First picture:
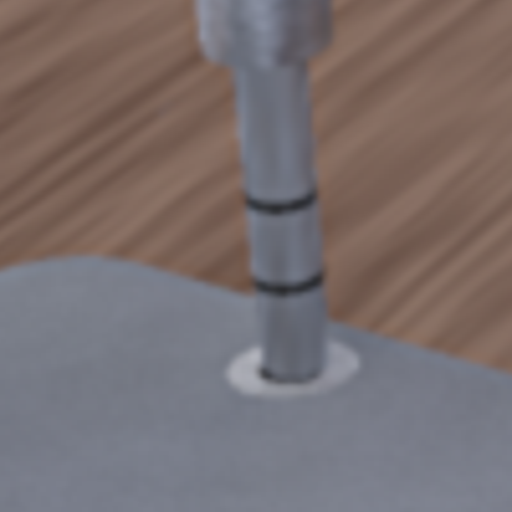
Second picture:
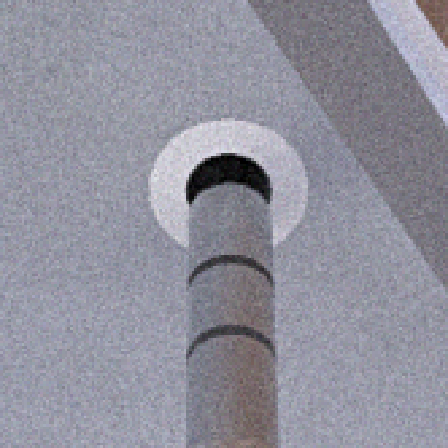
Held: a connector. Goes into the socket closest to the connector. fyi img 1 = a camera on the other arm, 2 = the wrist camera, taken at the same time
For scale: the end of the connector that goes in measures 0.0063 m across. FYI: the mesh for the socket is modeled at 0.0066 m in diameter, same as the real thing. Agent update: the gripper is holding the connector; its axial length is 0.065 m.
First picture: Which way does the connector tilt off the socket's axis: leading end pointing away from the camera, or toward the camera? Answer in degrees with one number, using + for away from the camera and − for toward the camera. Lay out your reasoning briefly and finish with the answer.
Leading end at (297, 371)
30 mm back along its center line: (268, 41)
If it were straight, that would be at (262, 34)
The difference has a component of 6.8 px toward the camera
At about 4.01 px/mm, that's 6.8 / 4.01 = 1.7 mm
Its back end leans asin(1.7 / 30) = 3° that way, so its leading end points away from the camera
=> 3
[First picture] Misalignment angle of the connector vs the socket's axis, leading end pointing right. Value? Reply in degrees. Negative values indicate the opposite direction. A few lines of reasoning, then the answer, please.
Leading end at (297, 371)
30 mm back along its center line: (268, 41)
If it were straight, that would be at (262, 34)
The difference has a component of 4.4 px right
At about 12.0 px/mm, that's 4.4 / 12.0 = 0.4 mm
Its back end leans asin(0.4 / 30) = 1° that way, so its leading end points left
=> -1
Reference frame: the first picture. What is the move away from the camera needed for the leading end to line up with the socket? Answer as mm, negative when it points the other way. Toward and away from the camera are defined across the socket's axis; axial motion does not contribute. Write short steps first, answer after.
The first picture: leading end at (297, 371), socket at (292, 367)
The second picture: leading end at (229, 211), socket at (228, 191)
Let g be the gap along the axis, d the offset away from the first picture's camera, and s the offset to the right in the first picture
s ≈ 0.3 mm
In the first picture it looks -0.4 mm out along the axis: 0.91 g + 0.41 d = -0.4
In the second picture it looks 1.5 mm out along the axis: 0.55 g - 0.82 d + 0.16 s = 1.5
Solving: g = 0.3 mm, d = -1.6 mm
=> 1.6
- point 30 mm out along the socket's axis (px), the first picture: (258, 32)
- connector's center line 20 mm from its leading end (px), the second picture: (232, 394)
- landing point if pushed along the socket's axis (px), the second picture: (229, 208)
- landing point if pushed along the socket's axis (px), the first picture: (297, 374)
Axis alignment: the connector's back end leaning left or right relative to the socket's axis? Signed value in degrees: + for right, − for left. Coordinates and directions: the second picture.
0
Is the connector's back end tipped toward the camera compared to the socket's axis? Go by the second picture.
no
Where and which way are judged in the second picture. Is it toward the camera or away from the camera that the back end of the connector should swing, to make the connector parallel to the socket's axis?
toward
